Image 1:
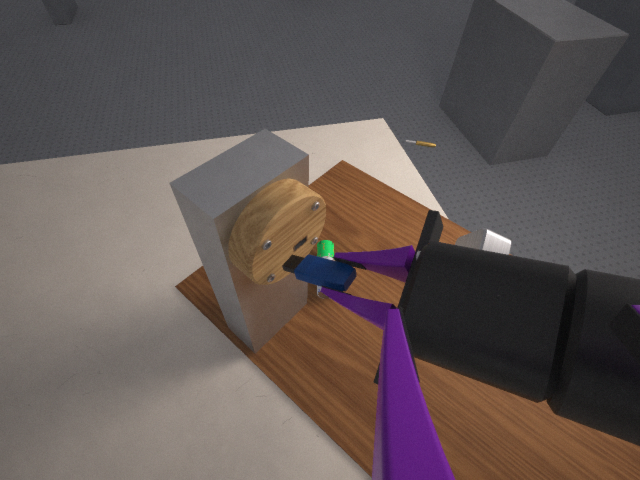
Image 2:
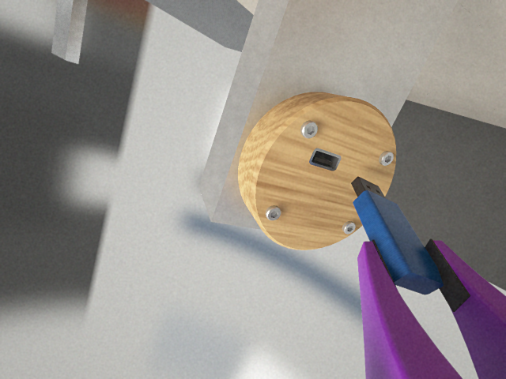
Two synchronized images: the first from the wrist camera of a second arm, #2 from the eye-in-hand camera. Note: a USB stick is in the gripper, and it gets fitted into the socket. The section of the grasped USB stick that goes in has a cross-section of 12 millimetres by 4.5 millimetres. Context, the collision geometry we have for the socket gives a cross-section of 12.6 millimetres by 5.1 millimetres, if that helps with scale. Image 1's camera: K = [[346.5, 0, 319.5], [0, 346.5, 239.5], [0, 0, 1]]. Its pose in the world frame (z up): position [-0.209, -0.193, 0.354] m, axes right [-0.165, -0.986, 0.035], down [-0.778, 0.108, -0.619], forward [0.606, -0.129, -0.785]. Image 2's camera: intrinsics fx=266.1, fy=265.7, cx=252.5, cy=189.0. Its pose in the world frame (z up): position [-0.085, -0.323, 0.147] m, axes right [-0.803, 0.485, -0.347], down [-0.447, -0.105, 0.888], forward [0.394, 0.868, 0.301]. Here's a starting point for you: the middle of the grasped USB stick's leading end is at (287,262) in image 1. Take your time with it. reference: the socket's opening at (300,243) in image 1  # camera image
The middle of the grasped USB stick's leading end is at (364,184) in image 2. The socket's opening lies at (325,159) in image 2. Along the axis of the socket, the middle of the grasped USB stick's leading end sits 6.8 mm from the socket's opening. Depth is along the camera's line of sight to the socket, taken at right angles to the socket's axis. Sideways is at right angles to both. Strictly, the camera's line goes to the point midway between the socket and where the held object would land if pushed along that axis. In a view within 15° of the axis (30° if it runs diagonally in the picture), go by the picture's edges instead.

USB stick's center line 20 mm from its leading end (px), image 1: (312,269)
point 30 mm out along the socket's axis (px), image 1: (332,267)
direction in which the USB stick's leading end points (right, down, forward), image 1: [-0.83, -0.18, 0.52]
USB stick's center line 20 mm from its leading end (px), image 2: (382,217)
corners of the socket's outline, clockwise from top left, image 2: (316,150), (339,158), (334,168), (311,161)
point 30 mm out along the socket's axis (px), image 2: (376,189)
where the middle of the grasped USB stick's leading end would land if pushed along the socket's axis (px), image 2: (354,178)
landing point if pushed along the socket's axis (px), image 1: (280,256)

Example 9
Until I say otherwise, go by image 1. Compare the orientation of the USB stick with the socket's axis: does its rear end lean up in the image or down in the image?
up

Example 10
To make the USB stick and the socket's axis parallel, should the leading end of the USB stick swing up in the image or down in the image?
up

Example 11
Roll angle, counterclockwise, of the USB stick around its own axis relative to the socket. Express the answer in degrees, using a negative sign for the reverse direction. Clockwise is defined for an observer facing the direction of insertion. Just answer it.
-4

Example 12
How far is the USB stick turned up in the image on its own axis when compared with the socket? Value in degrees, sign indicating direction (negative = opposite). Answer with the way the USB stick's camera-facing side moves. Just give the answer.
4

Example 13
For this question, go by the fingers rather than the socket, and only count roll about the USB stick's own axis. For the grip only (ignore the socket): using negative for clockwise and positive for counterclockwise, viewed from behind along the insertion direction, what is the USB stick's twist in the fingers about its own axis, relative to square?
-29°

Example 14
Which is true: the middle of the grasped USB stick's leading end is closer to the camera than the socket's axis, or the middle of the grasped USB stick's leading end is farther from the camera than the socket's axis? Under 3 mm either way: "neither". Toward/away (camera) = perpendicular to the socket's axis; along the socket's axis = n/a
closer

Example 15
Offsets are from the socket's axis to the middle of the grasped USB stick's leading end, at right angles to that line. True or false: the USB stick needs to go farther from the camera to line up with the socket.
True

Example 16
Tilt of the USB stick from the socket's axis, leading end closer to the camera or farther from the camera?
farther

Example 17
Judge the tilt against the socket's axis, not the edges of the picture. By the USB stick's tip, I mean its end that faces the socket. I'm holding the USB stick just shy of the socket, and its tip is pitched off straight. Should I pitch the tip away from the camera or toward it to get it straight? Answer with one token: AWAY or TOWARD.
TOWARD

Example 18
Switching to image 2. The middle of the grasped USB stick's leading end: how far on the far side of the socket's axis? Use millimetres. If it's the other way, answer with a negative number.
20

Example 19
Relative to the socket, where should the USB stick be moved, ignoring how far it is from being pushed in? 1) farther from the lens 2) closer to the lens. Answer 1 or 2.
2

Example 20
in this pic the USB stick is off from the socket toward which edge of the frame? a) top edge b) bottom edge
b

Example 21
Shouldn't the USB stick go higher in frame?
Yes
